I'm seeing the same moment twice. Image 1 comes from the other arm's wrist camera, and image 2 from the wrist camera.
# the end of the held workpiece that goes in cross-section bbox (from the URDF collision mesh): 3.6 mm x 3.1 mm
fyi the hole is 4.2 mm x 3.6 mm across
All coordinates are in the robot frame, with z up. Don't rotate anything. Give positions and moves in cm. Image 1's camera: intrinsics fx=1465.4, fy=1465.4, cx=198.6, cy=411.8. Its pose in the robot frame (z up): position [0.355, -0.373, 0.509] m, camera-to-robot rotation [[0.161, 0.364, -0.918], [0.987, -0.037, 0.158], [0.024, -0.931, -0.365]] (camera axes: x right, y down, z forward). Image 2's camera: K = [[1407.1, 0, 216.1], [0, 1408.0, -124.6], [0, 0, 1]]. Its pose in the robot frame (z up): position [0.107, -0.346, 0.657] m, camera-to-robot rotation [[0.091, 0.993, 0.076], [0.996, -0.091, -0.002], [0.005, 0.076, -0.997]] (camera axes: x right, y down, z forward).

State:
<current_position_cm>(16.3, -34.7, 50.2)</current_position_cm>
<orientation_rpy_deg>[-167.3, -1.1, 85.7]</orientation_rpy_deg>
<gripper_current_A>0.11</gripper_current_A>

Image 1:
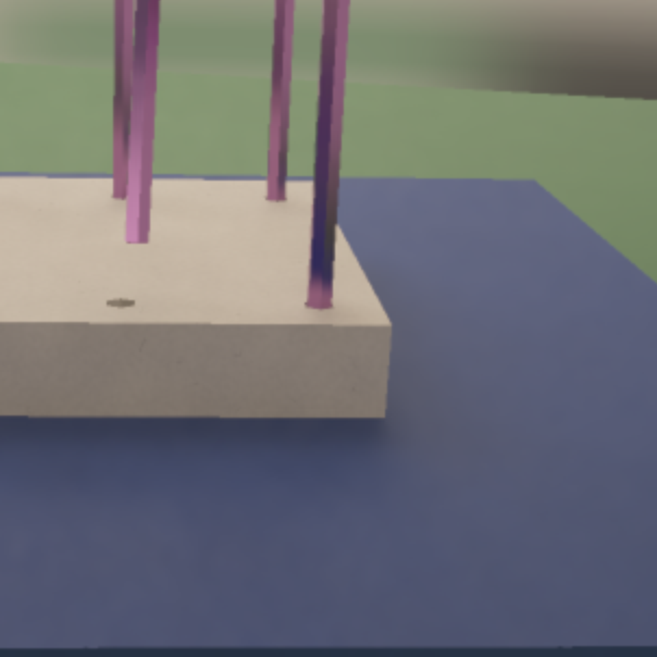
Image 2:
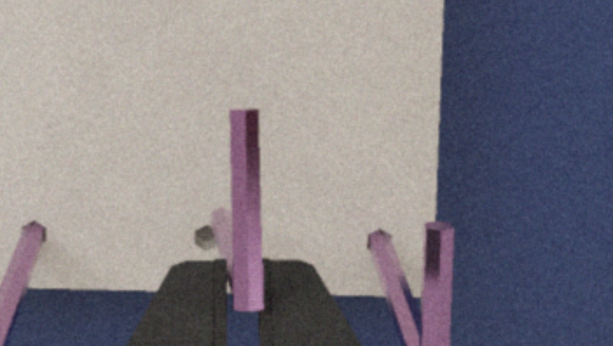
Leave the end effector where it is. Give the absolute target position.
(16.3, -34.7, 50.2)
